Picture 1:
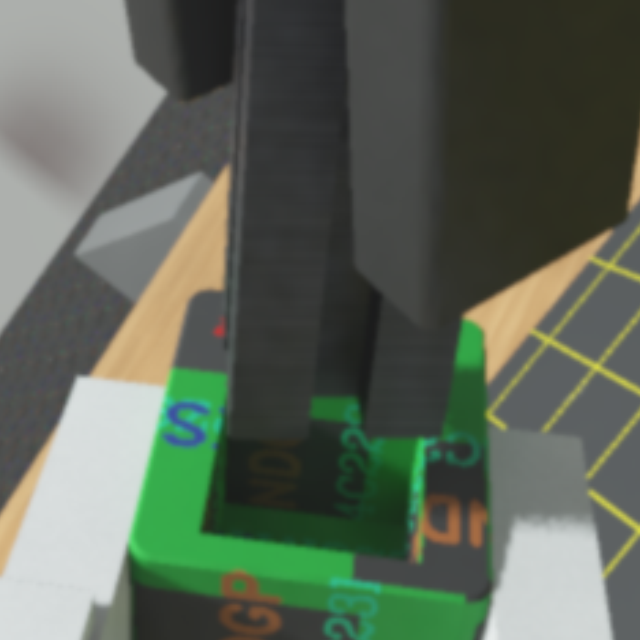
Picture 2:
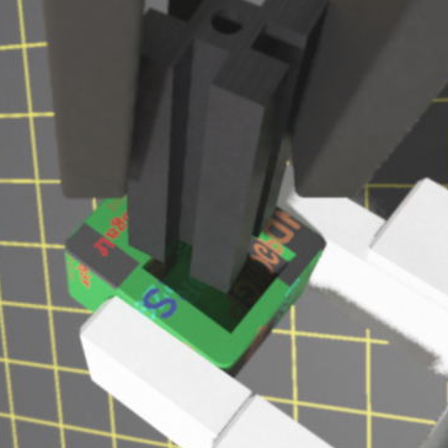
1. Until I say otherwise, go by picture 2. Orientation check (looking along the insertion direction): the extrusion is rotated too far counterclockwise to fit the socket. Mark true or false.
True
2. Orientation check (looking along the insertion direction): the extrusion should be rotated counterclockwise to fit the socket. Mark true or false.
False
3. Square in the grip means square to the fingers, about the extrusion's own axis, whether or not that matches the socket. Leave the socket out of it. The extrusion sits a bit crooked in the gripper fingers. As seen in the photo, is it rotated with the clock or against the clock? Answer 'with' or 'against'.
with
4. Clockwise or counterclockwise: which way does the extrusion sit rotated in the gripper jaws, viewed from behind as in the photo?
Clockwise
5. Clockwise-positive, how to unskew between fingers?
-31°
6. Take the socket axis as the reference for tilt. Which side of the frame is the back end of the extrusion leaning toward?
Left
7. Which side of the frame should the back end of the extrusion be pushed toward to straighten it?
Right
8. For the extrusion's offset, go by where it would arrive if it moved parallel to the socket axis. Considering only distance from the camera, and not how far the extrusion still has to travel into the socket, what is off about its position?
It is too far from the camera
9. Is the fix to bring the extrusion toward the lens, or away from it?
Toward the lens, 1.7 mm.
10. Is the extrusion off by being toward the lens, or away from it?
Away from the lens, 1.7 mm.
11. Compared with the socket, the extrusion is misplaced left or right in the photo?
Left
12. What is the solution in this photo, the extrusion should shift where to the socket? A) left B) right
B
